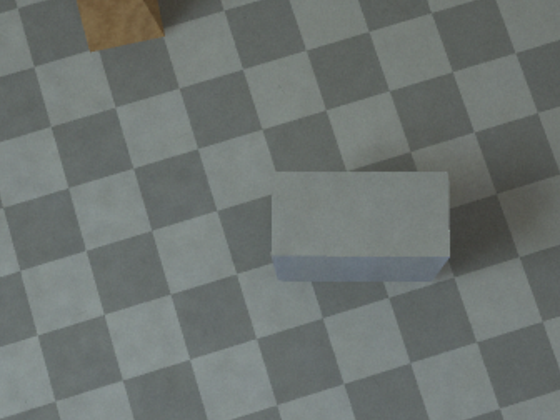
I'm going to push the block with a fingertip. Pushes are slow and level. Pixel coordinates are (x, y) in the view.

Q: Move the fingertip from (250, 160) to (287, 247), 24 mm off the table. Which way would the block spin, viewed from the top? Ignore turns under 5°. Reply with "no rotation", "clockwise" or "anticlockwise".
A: anticlockwise
